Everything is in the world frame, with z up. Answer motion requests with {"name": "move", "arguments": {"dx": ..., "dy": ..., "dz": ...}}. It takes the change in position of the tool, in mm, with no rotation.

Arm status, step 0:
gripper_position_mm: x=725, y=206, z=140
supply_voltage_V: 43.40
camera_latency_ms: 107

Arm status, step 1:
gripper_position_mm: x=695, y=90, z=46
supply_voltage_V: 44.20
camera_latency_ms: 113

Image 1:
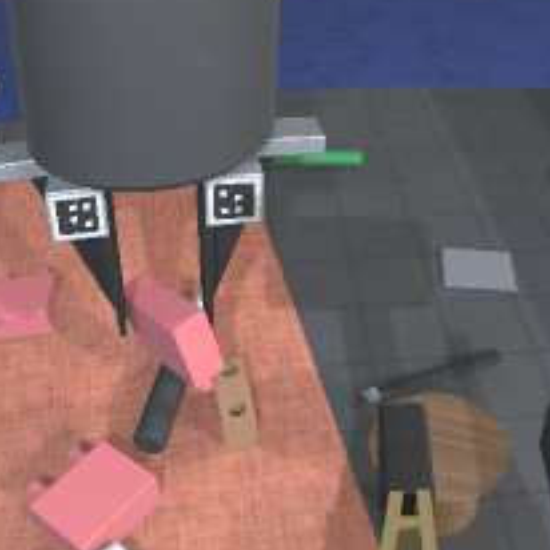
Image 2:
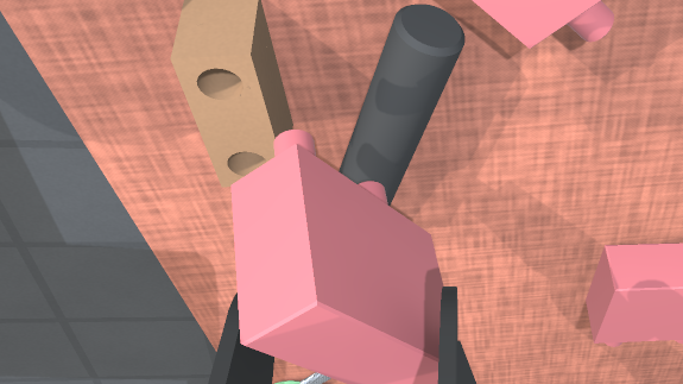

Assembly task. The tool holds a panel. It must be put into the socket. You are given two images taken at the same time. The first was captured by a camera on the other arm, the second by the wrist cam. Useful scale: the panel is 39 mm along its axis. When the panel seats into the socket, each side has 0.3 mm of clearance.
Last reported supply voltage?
44.20 V
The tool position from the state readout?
x=695, y=90, z=46
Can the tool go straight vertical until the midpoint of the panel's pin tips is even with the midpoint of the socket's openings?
{"name": "move", "arguments": {"dx": 0, "dy": 0, "dz": -3}}
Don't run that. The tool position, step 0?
x=725, y=206, z=140
